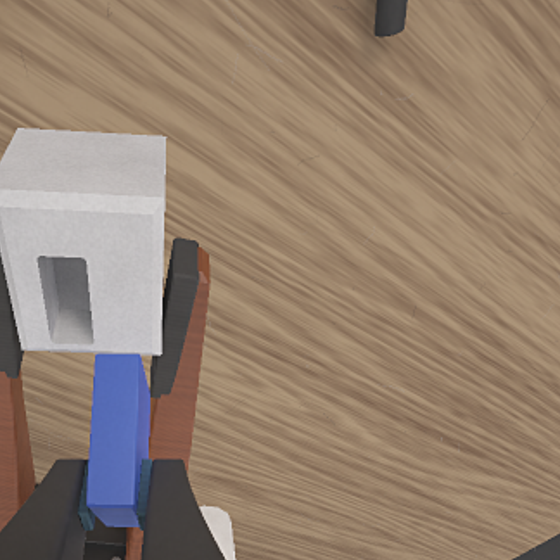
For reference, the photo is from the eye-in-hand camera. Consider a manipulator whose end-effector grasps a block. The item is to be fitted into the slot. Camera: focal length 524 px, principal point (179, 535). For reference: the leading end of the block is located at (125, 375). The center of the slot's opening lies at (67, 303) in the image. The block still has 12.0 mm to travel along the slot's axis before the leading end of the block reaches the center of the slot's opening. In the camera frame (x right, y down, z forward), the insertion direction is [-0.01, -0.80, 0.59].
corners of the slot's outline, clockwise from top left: (36, 255), (86, 258), (94, 345), (51, 343)
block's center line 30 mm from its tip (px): (118, 504)
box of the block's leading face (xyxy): [97, 353, 148, 393]
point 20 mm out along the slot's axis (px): (55, 357)
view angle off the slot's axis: 31 degrees
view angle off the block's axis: 63 degrees
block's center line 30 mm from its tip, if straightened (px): (116, 472)
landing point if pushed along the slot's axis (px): (127, 343)
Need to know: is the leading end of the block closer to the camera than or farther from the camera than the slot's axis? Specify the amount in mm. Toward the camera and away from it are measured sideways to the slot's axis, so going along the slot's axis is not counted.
farther, 6.6 mm
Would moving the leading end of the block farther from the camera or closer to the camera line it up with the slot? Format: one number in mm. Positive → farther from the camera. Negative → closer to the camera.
-6.6
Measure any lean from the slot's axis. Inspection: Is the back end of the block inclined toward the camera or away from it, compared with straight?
The back end is inclined 26° away from the camera.
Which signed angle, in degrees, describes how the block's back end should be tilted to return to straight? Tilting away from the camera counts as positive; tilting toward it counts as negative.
-26°
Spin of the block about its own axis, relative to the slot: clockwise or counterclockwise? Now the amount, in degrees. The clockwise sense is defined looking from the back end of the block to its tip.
counterclockwise, 6 degrees
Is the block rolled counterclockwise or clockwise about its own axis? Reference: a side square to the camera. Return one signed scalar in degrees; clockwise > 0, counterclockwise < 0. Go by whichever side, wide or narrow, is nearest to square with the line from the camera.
-10
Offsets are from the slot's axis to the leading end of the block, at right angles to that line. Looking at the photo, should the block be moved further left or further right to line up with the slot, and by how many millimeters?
Further left, 14.9 mm
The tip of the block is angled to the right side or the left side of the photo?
It is angled to the left side.
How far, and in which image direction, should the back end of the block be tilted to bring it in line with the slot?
5° to the left
